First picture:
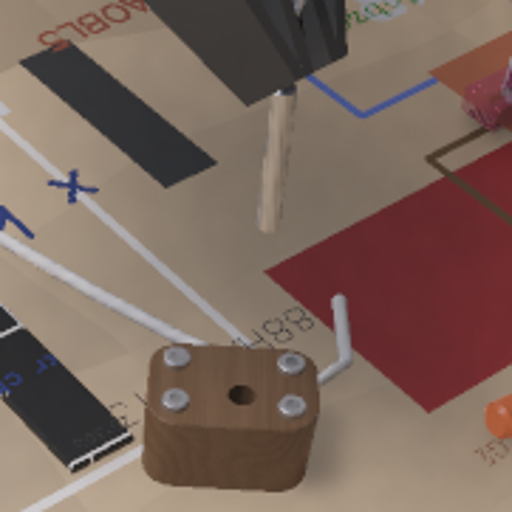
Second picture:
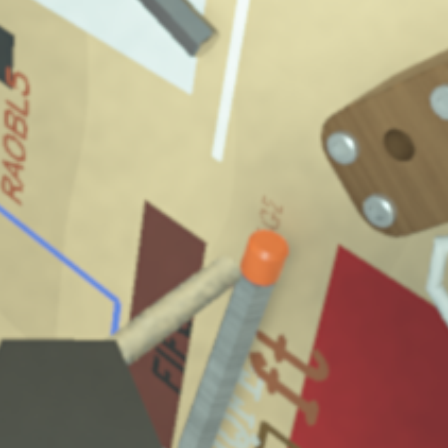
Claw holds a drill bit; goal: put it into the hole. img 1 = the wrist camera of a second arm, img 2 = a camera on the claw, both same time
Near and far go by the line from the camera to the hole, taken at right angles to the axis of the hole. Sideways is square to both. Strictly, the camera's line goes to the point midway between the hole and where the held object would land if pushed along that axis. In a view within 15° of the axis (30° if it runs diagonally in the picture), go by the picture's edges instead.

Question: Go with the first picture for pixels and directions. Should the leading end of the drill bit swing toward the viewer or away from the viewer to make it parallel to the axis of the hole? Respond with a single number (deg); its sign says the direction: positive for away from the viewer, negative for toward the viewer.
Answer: 0
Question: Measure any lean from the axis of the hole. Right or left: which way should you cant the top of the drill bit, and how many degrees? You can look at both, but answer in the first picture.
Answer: Right, 2 degrees
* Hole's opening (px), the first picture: [241, 395]
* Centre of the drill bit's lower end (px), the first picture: [267, 226]
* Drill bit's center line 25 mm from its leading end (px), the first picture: [283, 101]
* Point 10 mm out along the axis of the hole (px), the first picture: [248, 358]
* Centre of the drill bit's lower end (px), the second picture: [230, 268]
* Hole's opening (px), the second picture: [398, 145]
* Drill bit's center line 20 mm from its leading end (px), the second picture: [130, 342]
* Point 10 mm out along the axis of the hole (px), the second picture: [362, 171]
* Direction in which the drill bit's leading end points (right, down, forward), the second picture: [0.70, -0.31, 0.64]
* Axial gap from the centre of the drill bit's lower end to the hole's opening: 41.9 mm
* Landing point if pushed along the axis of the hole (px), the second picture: [401, 145]
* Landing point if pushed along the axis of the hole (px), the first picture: [240, 394]
